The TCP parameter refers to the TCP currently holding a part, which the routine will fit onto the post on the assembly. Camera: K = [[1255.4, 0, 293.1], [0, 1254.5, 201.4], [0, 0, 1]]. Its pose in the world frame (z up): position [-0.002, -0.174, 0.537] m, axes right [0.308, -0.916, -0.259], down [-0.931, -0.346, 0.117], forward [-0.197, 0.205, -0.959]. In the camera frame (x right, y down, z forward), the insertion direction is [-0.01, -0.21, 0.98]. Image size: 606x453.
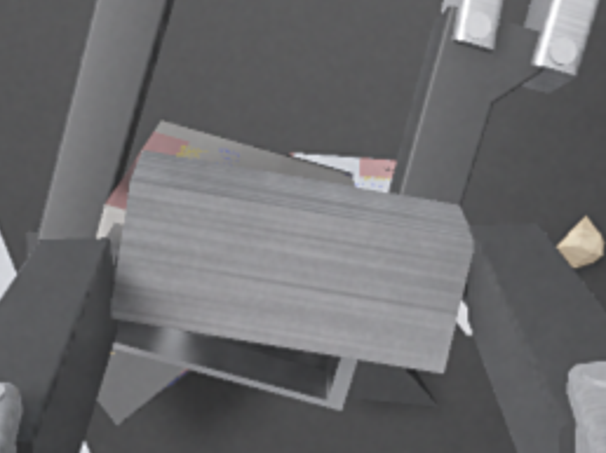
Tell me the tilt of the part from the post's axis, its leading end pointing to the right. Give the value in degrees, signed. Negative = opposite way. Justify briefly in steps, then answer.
Leading end at [289, 240]
10 mm back along its center line: [290, 264]
If it were straight, that would be at [289, 258]
The difference has a component of 1.2 px to the right
At about 7.42 px/mm, that's 1.2 / 7.42 = 0.2 mm
Its back end leans asin(0.2 / 10) = 1° that way, so its leading end points to the left
=> -1
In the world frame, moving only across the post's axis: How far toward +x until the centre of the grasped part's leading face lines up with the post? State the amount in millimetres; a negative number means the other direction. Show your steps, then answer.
Move to the right ≈ -8.5 mm, along [0.22, -0.94, -0.27]
Move away from the viewer ≈ 15.3 mm, along [-0.98, -0.21, -0.06]
x: -8.5 × 0.22 + 15.3 × -0.98 = -16.9 mm
=> -16.9
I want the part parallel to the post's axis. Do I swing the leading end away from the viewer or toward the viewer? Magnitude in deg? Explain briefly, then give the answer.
Leading end at [289, 240]
10 mm back along its center line: [290, 264]
If it were straight, that would be at [289, 258]
The difference has a component of 6.4 px away from the viewer
At about 7.18 px/mm, that's 6.4 / 7.18 = 0.9 mm
Its back end leans asin(0.9 / 10) = 5° that way, so its leading end points toward the viewer
=> Away, 5 deg
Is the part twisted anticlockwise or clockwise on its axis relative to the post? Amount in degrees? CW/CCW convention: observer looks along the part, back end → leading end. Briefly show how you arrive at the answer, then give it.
Across its leading end, its midline runs from [132, 213] to [444, 266]
Matched to the post, that would run from [136, 198] to [439, 281]
So it's rolled about 6° anticlockwise
=> Anticlockwise, 6 deg
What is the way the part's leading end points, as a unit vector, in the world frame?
[0.08, 0.31, -0.95]
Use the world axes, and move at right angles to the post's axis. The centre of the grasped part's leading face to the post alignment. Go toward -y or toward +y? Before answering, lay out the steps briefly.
Move to the right ≈ -8.5 mm, along [0.22, -0.94, -0.27]
Move away from the viewer ≈ 15.3 mm, along [-0.98, -0.21, -0.06]
y: -8.5 × -0.94 + 15.3 × -0.21 = 4.8 mm
=> +y
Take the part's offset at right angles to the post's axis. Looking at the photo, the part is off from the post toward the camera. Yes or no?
Yes
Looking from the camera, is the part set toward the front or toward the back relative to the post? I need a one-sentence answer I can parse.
It is set toward the front.
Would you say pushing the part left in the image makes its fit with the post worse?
No
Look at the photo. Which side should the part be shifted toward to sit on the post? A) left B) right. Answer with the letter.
A
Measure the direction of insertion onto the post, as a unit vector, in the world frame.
[0.00, 0.28, -0.96]
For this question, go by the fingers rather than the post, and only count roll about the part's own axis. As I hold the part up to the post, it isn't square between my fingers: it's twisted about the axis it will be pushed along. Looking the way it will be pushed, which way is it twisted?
Clockwise
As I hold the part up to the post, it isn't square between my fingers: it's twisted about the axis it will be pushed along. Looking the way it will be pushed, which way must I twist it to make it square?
Counterclockwise
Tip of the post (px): [223, 328]
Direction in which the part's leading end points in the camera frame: [-0.01, -0.30, 0.95]
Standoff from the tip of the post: 4.1 mm
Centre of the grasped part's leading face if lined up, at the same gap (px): [221, 337]
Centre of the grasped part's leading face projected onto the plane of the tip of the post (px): [289, 233]
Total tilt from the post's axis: 5 deg
